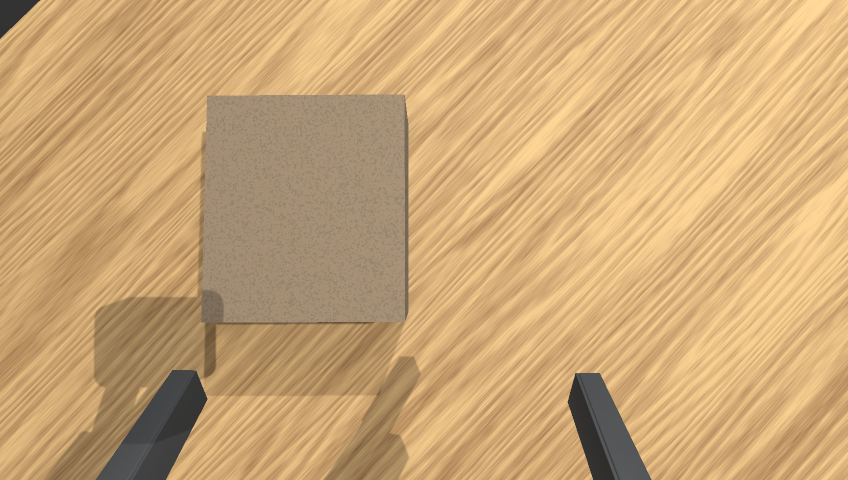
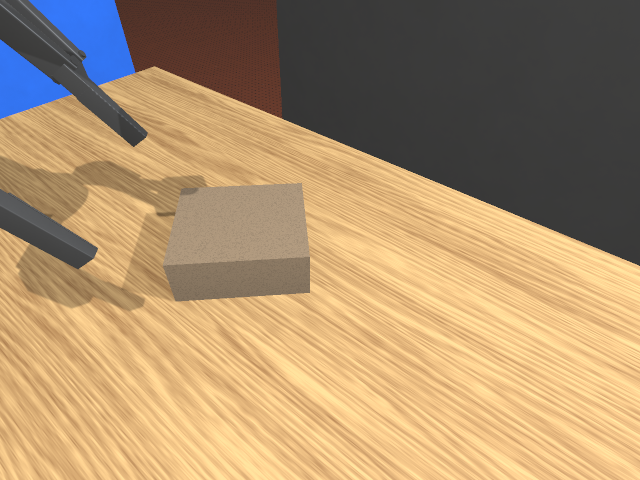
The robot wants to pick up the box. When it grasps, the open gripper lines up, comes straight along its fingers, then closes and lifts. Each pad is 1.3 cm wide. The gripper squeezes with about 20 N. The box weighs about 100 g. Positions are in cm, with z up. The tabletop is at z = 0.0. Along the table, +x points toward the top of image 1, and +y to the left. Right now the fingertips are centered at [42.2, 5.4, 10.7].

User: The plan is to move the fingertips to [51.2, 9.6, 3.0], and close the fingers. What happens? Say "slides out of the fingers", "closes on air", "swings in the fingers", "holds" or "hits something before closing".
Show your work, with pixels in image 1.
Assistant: Open fingertips: [203, 154] and [427, 155]
Their height above the table: 3.0 cm
Way in: clear.
The fingers overlap it by 1.7 cm from their tips.
Width at the pads: 9.2 cm
Once gripped, the pads press on it head-on.
Weight: about 100 g
Center of mass: [315, 212]
The pads can hold that.
Answer: holds

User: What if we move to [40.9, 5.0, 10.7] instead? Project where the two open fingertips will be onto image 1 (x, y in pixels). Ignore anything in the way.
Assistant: [214, 429] and [585, 432]

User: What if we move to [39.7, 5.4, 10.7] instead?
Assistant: [199, 470] and [572, 473]

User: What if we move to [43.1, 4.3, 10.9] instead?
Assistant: [236, 354] and [611, 357]

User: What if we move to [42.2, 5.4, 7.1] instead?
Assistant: [251, 358] and [539, 360]
